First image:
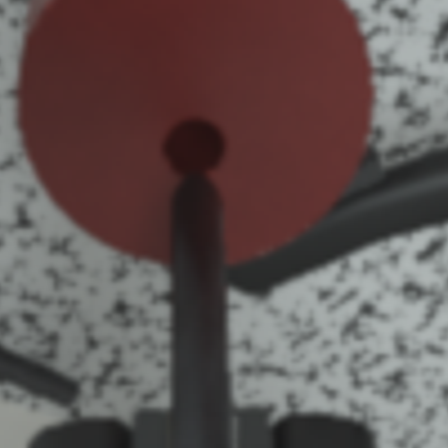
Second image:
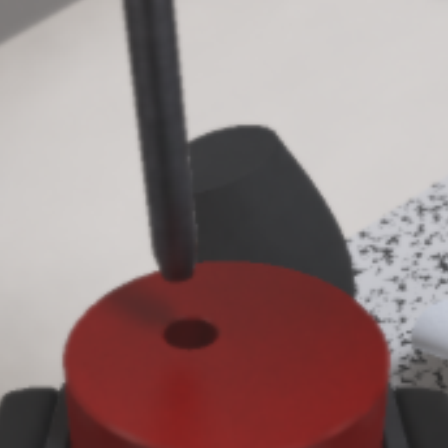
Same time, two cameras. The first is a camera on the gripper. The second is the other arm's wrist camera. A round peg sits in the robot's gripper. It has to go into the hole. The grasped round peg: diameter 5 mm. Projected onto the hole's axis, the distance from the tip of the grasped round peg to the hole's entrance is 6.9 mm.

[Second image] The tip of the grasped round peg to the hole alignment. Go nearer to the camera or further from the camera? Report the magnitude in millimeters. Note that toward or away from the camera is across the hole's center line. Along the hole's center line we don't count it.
1 mm nearer
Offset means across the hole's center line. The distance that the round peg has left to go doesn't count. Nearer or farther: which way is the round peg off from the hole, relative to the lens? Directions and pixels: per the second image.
Farther
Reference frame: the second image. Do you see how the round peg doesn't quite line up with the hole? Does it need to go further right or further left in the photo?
It needs to go further right.
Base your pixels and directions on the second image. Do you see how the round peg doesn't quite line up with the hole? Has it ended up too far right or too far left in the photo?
It's ended up too far left.
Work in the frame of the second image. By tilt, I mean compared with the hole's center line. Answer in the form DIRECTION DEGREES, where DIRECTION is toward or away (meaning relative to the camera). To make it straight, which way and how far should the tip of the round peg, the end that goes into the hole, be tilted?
away 5
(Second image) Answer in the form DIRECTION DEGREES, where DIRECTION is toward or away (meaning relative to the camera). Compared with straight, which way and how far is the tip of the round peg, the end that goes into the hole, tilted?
toward 5
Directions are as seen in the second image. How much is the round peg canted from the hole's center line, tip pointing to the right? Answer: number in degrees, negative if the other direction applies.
4
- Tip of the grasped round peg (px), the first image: [196, 187]
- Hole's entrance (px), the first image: [194, 148]
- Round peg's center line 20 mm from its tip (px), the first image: [198, 293]
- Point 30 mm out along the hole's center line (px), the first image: [214, 269]
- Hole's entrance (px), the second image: [190, 331]
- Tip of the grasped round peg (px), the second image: [177, 275]
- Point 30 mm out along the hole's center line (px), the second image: [184, 76]
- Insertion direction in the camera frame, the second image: [0.00, 0.85, 0.53]
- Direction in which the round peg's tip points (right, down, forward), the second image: [0.07, 0.89, 0.45]
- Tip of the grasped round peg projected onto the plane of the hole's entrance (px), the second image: [179, 327]
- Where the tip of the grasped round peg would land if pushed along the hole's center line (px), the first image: [192, 162]
